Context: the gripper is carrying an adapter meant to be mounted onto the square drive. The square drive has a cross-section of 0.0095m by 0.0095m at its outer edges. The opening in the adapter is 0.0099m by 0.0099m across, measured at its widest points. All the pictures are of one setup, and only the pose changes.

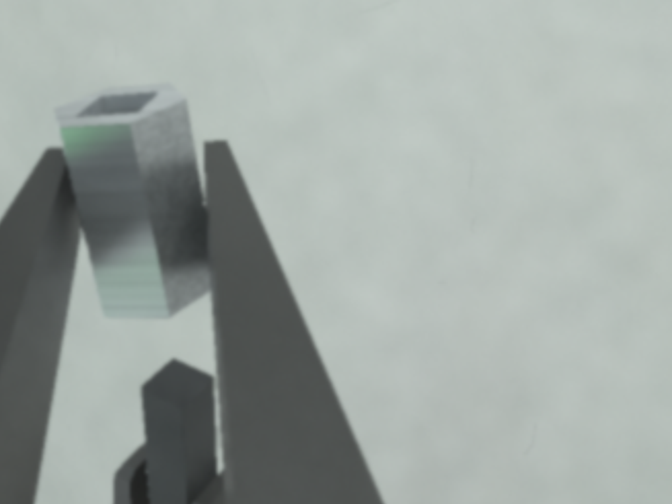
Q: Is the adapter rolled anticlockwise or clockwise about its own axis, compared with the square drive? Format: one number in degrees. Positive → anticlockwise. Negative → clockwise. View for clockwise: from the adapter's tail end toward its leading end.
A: 21
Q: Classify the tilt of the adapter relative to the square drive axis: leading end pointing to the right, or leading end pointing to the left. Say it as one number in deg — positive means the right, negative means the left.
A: 7
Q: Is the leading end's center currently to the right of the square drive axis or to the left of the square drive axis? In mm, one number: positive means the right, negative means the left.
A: -2.6

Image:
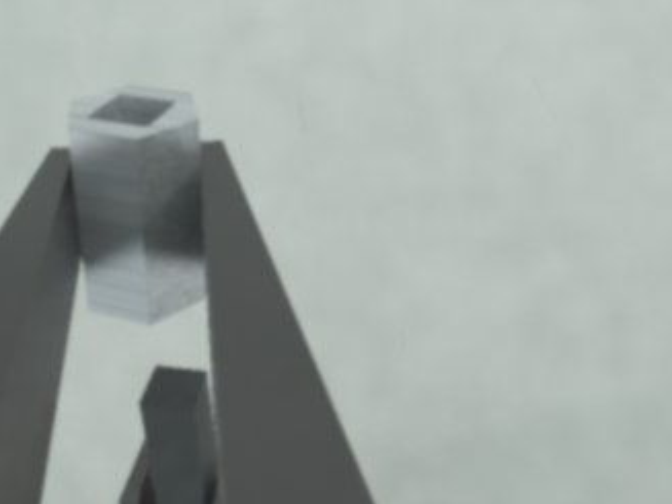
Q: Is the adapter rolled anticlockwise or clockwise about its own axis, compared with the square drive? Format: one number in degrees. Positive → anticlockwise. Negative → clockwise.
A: -8
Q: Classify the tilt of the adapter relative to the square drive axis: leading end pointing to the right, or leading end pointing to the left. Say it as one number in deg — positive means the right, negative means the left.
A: -4
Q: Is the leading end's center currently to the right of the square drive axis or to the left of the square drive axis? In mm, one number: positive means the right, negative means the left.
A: -2.0

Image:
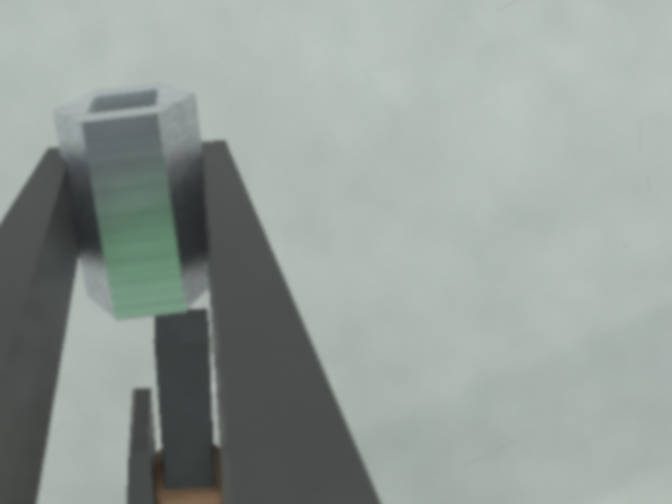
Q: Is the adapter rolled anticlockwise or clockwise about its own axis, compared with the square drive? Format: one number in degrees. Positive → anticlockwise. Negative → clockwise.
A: 0
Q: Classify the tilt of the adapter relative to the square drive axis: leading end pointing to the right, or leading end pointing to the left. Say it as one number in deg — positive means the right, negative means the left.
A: 4
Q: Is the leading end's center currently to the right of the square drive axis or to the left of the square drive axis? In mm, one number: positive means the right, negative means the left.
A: -4.3

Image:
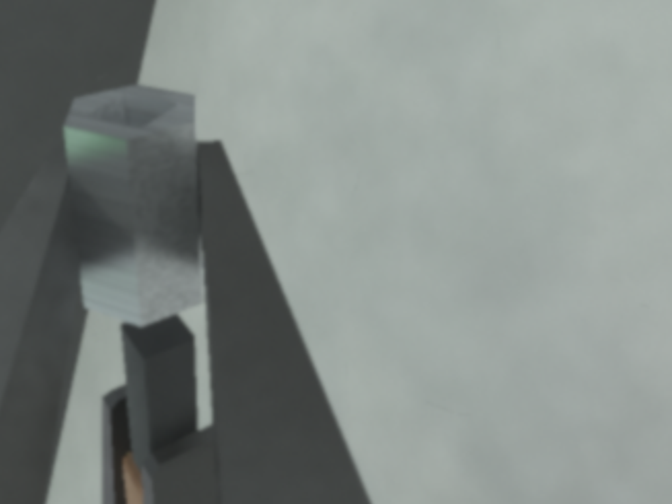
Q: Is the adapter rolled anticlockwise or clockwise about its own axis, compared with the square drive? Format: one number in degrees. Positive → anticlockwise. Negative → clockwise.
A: 31
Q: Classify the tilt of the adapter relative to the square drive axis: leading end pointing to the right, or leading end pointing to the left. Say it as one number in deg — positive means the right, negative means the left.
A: 0
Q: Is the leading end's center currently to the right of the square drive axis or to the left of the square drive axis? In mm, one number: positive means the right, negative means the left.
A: -1.4

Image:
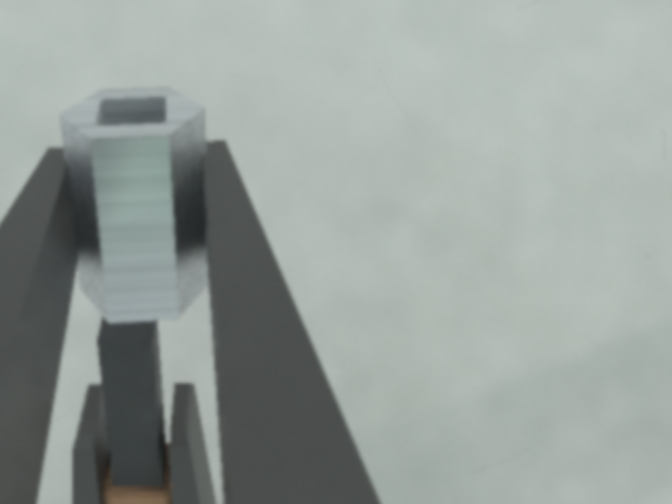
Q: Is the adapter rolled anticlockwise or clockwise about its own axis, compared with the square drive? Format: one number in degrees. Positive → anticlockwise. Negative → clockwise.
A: 4
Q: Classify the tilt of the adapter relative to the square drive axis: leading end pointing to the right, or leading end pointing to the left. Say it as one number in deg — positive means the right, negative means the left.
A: 0
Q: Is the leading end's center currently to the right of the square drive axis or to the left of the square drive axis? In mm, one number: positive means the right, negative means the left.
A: 3.5

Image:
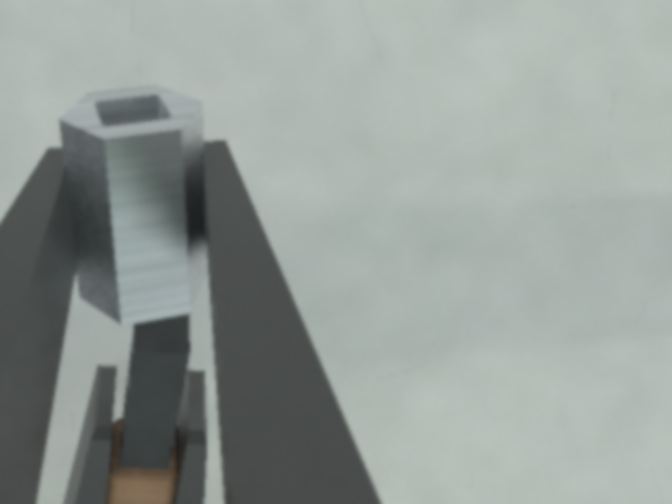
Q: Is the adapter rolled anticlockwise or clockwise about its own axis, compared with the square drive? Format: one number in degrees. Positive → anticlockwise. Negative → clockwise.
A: 12
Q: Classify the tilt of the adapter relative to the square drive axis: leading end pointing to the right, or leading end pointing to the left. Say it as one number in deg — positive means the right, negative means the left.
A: 10
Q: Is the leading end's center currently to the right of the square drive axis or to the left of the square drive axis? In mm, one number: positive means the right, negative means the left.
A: -3.7

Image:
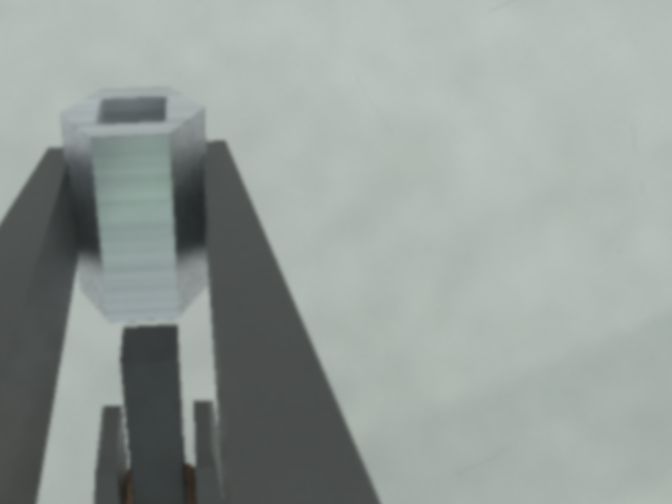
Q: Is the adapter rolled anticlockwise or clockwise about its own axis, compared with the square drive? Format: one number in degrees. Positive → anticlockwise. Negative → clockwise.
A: 0
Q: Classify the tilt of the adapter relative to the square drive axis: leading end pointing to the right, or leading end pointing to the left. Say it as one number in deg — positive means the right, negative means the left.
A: 0
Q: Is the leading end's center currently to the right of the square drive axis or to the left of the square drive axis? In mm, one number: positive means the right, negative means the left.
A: 0.0

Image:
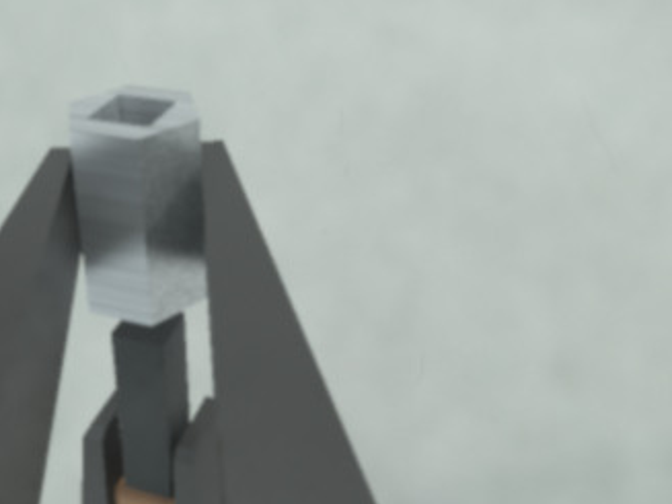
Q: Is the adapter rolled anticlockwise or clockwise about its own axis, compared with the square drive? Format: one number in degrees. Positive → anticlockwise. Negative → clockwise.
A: 0
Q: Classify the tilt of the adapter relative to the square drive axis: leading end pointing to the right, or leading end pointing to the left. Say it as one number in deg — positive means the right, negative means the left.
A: 0
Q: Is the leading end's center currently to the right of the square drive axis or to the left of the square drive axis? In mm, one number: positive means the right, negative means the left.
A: 0.0
